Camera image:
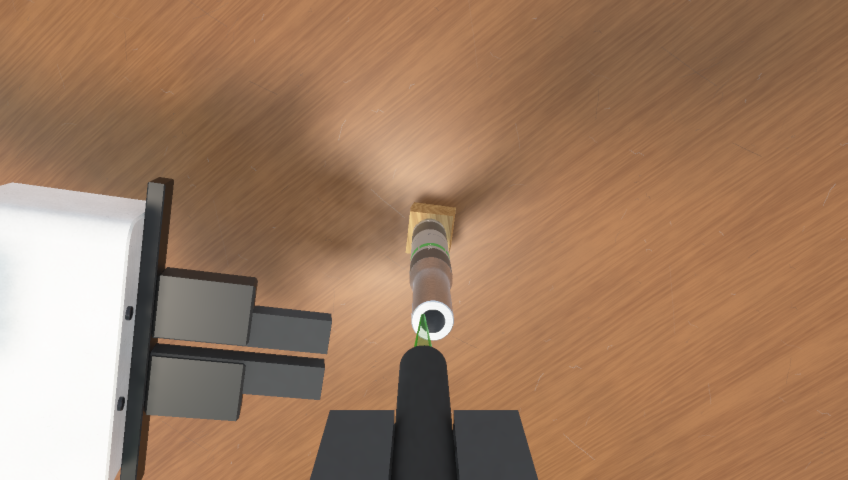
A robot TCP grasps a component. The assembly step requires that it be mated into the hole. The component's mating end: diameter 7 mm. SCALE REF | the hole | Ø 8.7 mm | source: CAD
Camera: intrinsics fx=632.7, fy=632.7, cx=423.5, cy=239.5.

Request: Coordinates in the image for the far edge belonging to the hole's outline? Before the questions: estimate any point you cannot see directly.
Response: x=432, y=333
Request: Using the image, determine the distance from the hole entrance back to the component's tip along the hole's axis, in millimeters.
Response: 7.9
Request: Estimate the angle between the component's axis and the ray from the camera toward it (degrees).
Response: 21
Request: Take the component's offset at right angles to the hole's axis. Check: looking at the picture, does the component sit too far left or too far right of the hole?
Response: Too far left
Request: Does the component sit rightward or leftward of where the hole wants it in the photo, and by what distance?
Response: Leftward, 3.3 mm
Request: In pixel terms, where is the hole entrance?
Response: x=432, y=321
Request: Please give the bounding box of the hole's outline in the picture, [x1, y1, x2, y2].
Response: [419, 309, 445, 333]
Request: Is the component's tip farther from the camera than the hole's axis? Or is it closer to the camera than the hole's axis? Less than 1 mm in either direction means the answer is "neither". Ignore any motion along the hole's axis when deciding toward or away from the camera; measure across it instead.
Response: Closer
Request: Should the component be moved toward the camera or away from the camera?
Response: away from the camera
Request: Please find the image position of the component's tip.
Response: x=422, y=315
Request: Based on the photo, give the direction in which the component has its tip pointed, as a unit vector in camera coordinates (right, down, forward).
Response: [0.00, -0.24, 0.97]
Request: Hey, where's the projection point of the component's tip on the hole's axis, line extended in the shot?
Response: x=433, y=330
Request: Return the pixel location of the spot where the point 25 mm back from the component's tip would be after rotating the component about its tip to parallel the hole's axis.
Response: x=422, y=345
